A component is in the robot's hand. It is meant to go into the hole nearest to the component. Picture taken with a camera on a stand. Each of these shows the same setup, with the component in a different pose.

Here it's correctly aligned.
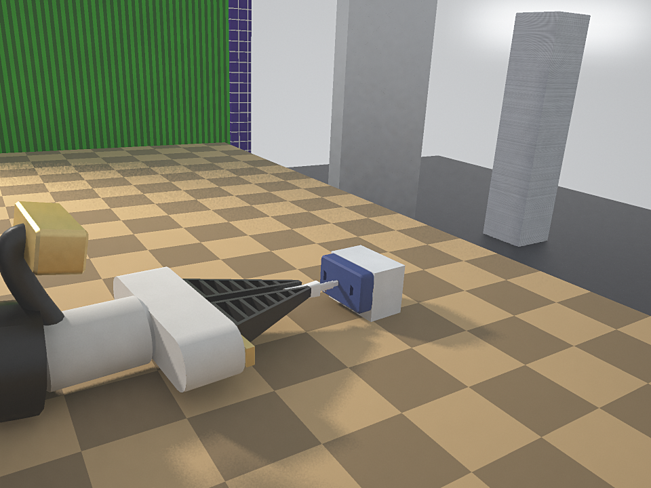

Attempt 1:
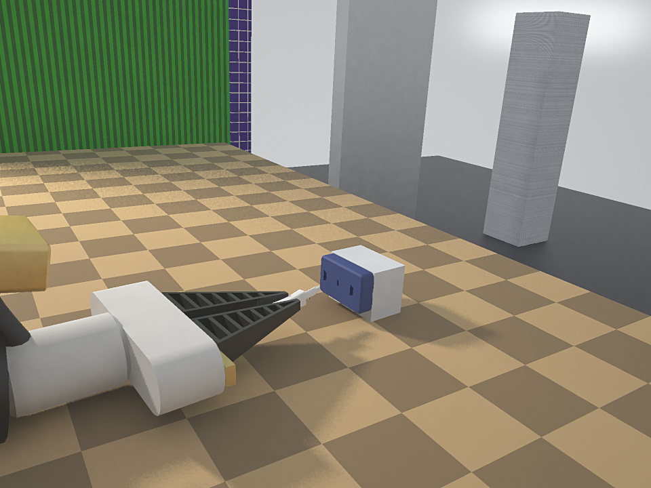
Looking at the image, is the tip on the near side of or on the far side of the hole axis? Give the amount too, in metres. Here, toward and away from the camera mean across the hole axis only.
near side, 0.0026 m
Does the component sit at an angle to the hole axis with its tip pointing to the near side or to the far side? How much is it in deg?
far side, 11.4°
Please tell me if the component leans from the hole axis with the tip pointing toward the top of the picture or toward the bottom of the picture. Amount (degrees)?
up, 9.3°
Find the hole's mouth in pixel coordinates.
[337, 283]

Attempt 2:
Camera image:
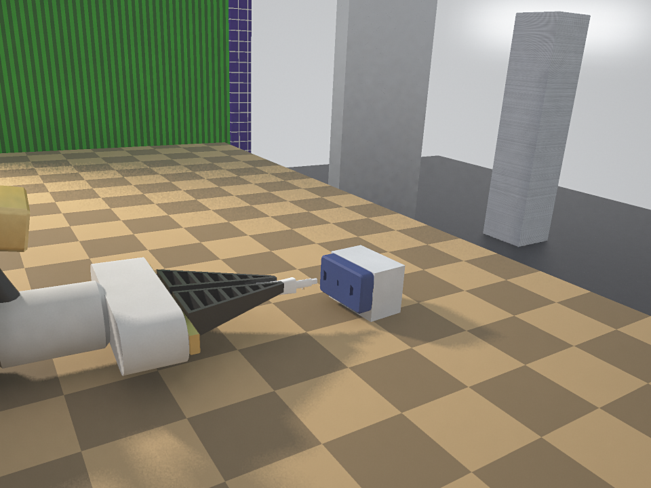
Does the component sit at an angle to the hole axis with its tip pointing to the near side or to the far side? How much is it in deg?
near side, 6.6°
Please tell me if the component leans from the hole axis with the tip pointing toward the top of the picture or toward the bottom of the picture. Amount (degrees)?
down, 3.7°
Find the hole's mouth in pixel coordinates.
[337, 283]

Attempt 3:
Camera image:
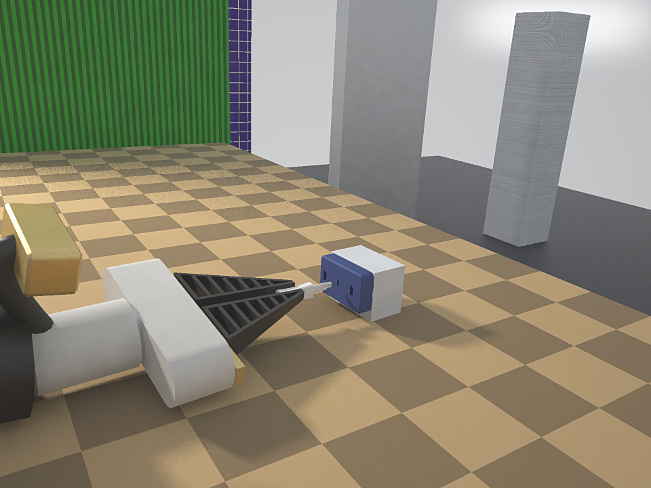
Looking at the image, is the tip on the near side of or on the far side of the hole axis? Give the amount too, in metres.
near side, 0.0002 m
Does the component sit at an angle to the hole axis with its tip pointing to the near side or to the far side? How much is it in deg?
0.0°
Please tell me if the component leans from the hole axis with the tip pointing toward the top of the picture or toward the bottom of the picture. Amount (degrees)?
up, 0.1°
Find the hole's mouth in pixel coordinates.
[337, 283]
